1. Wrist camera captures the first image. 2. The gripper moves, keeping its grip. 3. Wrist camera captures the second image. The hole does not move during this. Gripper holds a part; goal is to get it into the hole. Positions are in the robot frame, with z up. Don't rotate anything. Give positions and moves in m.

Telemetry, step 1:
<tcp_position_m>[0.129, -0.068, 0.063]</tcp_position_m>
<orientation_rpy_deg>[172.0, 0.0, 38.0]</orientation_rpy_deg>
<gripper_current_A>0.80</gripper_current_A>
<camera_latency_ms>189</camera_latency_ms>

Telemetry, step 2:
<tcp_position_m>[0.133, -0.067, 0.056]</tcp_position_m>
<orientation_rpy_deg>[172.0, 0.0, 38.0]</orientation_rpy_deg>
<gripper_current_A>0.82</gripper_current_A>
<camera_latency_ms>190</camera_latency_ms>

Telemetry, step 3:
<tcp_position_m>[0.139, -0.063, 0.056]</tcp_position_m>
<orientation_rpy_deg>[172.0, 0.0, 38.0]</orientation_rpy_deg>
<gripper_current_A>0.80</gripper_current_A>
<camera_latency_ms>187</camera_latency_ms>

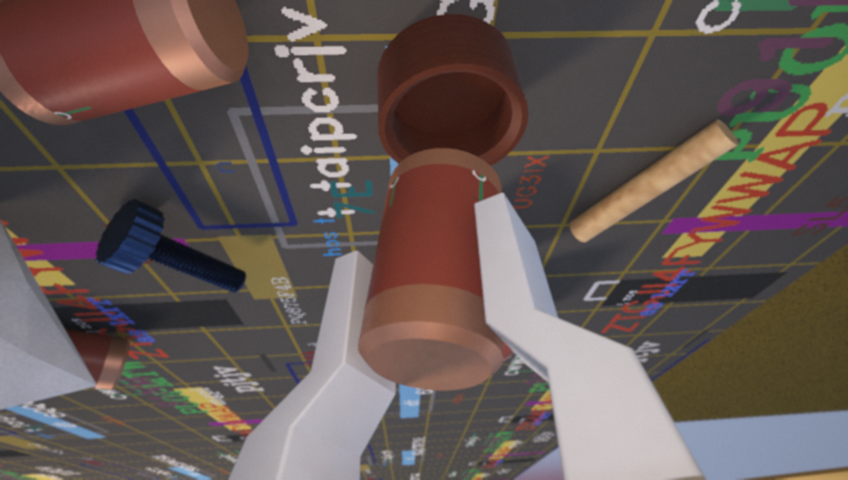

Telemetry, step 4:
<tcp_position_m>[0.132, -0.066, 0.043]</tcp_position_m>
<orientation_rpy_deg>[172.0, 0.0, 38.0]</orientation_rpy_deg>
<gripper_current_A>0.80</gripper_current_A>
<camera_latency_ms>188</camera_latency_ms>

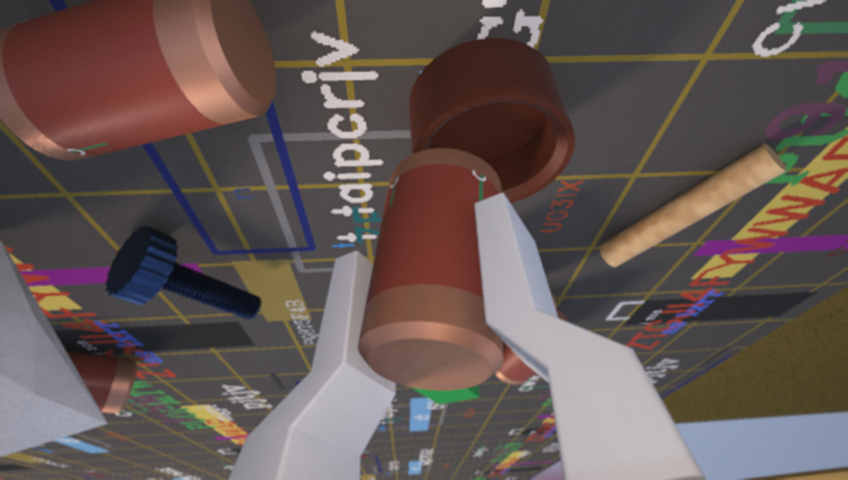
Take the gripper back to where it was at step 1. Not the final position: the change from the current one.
[-0.003, -0.002, 0.020]
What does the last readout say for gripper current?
0.80 A
